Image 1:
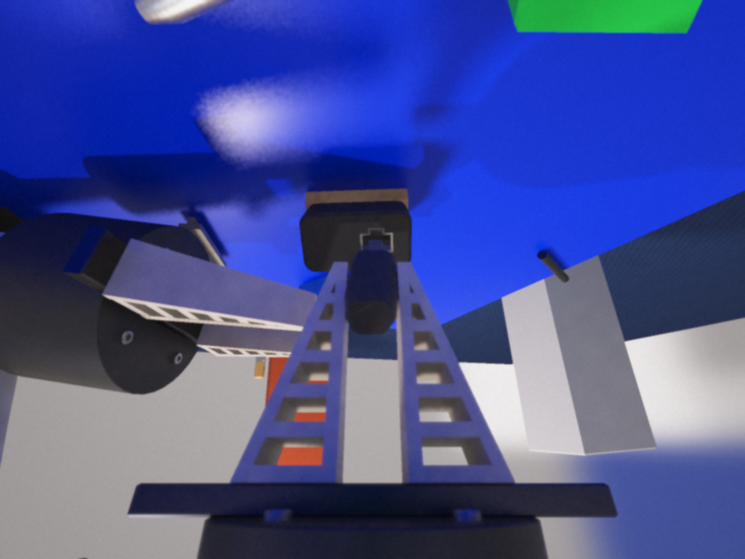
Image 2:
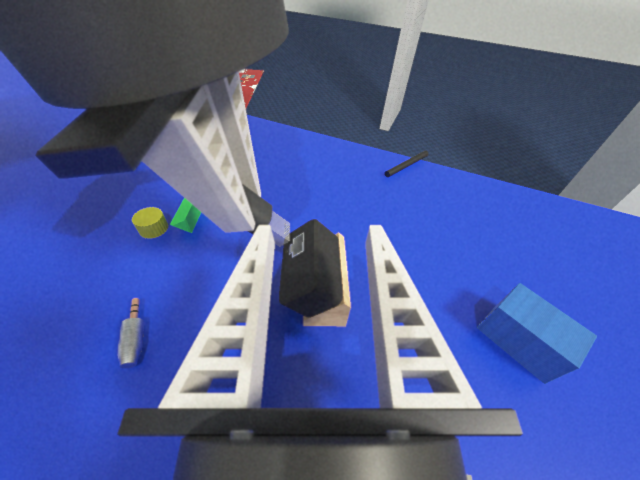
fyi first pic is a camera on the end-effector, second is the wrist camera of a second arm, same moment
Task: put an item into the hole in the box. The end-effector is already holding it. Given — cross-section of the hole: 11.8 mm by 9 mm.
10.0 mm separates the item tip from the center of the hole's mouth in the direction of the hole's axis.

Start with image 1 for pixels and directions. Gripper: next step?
Tilt the item's back end 3 degrees right, pivoting on its tip. Shift the item 0.6 mm right and 0.8 mm toward the camera. Then slide it straight in.
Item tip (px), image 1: (375,253)
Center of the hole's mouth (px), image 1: (376,243)
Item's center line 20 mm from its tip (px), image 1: (373,274)
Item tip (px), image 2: (285,235)
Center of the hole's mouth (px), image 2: (298,244)
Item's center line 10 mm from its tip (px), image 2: (270,225)
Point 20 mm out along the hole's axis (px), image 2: (269,224)
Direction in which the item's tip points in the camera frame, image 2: [0.64, 0.47, 0.61]
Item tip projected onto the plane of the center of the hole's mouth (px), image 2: (299,244)
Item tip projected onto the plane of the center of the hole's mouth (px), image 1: (375,244)

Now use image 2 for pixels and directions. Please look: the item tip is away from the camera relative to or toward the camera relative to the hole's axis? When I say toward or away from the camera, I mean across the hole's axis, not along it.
Toward

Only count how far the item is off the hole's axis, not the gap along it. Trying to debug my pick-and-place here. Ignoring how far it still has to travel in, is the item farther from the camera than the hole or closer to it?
Closer
